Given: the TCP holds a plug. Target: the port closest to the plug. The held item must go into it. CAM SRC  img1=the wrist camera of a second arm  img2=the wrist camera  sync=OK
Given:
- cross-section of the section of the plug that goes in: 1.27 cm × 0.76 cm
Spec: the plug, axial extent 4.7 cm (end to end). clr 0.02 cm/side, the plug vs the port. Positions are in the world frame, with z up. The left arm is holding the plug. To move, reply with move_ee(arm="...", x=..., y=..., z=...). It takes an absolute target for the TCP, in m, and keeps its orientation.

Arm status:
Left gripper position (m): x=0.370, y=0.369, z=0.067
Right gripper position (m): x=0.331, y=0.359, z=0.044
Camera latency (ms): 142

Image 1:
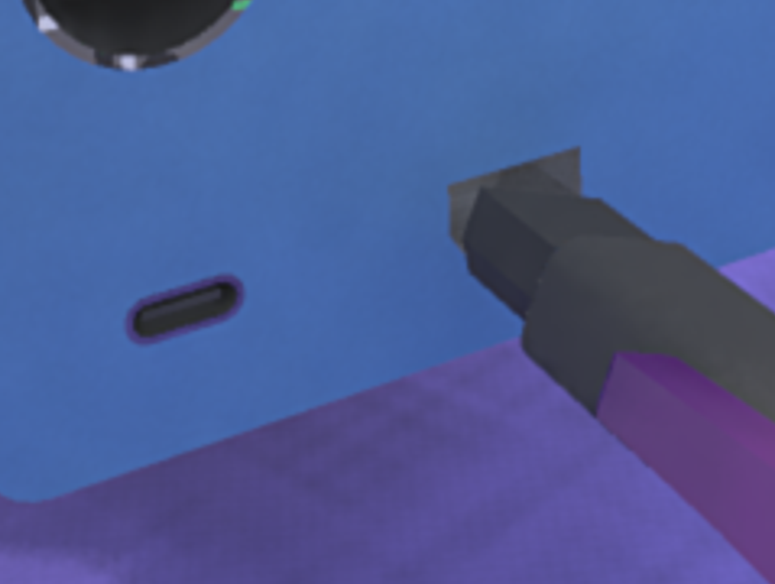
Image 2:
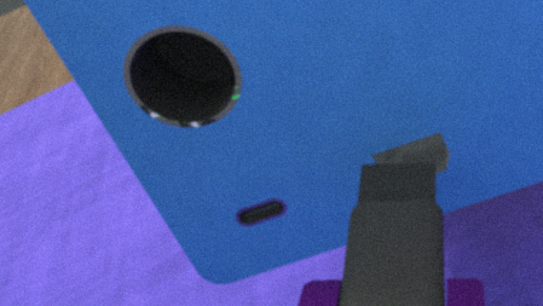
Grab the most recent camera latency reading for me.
142 ms

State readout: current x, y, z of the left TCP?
x=0.370, y=0.369, z=0.067
